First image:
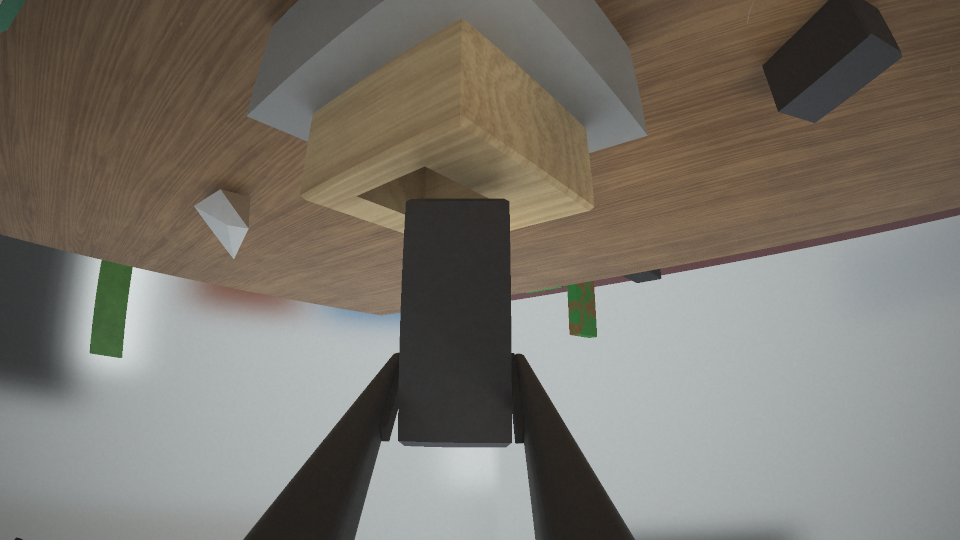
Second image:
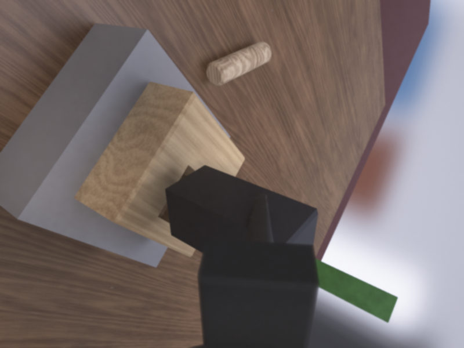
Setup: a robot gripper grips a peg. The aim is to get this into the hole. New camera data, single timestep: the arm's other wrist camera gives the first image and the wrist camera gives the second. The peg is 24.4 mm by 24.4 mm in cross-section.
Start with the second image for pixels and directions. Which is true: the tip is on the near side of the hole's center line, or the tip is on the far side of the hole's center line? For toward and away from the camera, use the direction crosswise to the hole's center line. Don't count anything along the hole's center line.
near side
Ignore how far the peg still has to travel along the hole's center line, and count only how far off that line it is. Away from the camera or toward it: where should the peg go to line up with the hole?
Away from it
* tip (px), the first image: (459, 214)
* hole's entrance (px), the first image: (424, 197)
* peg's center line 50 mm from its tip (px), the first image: (457, 413)
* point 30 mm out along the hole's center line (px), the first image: (421, 301)
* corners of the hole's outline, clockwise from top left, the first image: (356, 196), (424, 166), (492, 200), (423, 221)
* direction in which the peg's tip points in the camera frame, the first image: [0.00, -0.97, 0.26]
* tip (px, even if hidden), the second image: (186, 198)
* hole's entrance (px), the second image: (188, 200)
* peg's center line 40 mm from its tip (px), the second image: (261, 234)
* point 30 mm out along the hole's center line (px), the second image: (236, 223)
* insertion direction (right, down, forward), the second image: [-0.79, -0.30, 0.53]
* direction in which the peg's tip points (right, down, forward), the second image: [-0.80, -0.31, 0.52]
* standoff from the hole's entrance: 9.3 mm
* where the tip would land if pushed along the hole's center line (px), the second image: (171, 191)
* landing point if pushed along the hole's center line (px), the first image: (459, 182)
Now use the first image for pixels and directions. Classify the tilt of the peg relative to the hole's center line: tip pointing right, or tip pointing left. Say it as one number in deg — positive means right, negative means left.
1
